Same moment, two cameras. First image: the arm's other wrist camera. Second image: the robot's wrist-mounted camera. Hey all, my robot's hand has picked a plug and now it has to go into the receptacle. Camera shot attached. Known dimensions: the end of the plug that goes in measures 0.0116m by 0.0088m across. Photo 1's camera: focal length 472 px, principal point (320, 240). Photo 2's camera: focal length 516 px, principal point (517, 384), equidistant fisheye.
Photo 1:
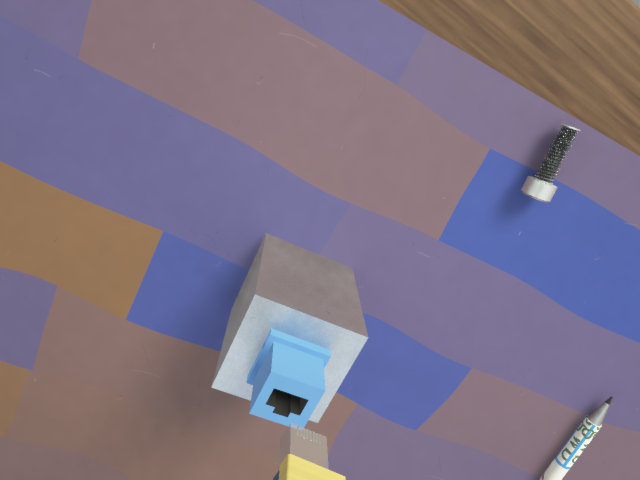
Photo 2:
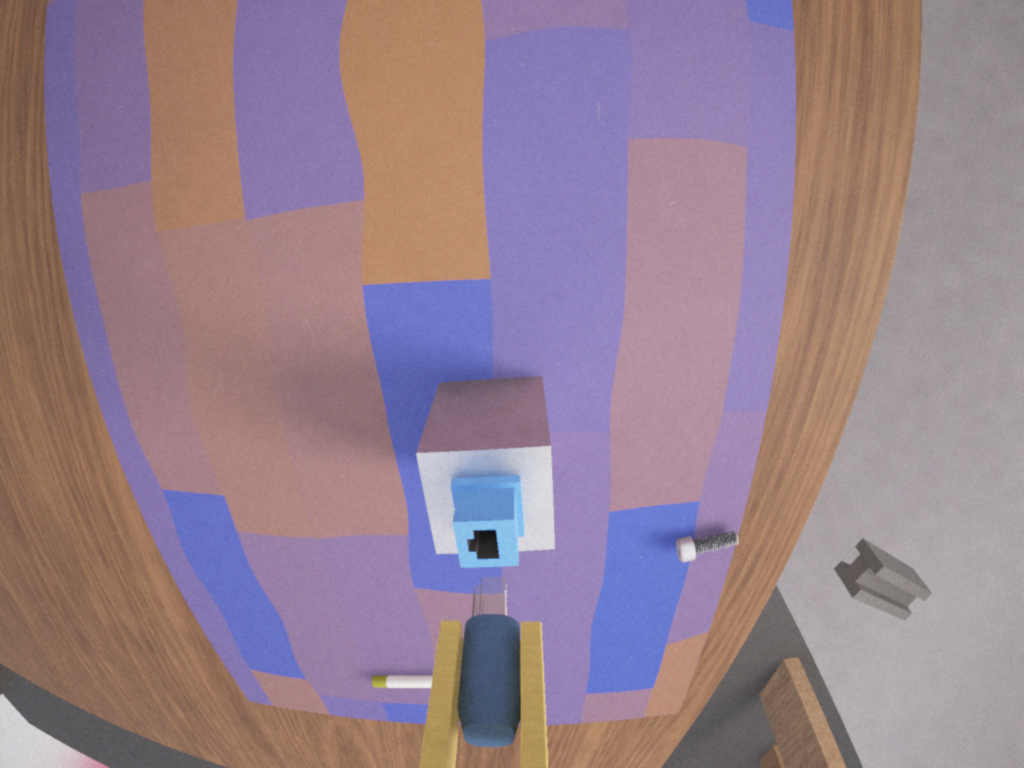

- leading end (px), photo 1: (303, 436)
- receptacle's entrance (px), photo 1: (287, 402)
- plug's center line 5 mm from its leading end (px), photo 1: (303, 450)
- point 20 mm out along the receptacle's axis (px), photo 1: (285, 452)
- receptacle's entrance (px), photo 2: (486, 544)
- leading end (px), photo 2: (494, 590)
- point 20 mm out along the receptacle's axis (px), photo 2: (483, 593)
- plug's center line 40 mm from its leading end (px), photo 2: (489, 713)
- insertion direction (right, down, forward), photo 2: [0.00, -0.41, 0.91]
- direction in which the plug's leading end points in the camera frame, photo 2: [0.00, -0.41, 0.91]
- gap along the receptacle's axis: 14.9 mm
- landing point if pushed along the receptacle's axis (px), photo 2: (496, 555)
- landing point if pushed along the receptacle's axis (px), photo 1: (303, 400)

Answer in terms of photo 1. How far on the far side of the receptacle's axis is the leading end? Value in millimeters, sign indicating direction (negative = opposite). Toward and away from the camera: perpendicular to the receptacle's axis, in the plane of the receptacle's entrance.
-0.5

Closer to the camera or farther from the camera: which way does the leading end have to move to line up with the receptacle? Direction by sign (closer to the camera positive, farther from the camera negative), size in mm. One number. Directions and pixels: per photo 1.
-0.5
